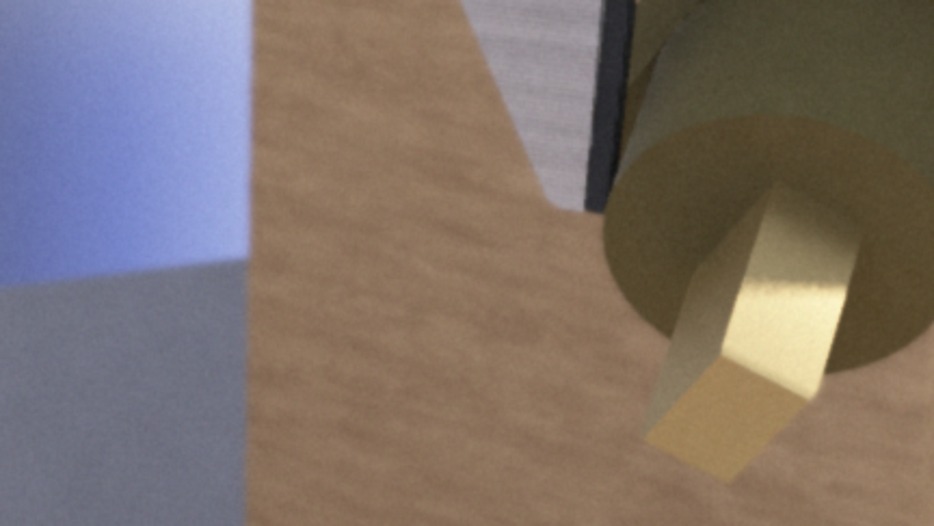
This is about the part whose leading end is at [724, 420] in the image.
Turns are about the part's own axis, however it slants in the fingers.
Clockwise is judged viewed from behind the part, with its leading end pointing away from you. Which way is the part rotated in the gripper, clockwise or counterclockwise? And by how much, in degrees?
28° counterclockwise

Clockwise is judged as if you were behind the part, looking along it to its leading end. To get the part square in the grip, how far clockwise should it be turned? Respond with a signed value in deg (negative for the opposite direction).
28
